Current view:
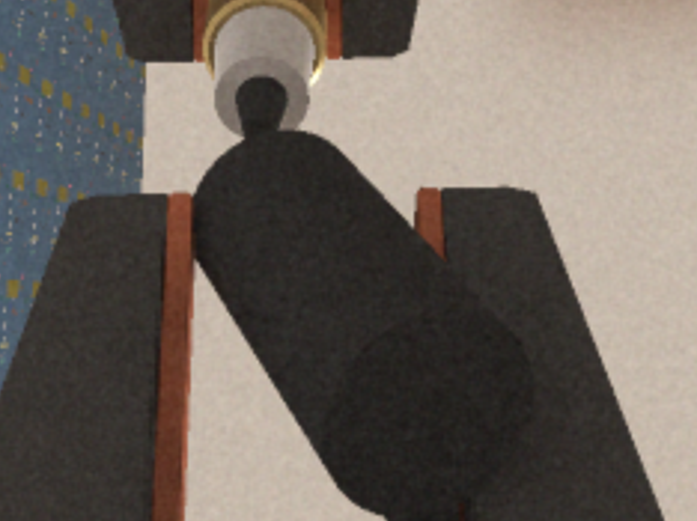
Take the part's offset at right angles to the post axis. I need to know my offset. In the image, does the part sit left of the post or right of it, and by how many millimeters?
Right of it, 1.5 mm
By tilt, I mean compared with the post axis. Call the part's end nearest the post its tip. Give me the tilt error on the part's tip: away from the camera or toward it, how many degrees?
Away from the camera, 7°
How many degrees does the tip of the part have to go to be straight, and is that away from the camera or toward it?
7°, toward the camera
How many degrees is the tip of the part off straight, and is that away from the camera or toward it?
7°, away from the camera
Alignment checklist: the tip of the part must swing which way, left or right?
right
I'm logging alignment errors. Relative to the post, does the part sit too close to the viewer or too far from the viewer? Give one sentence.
It sits too close to the viewer.
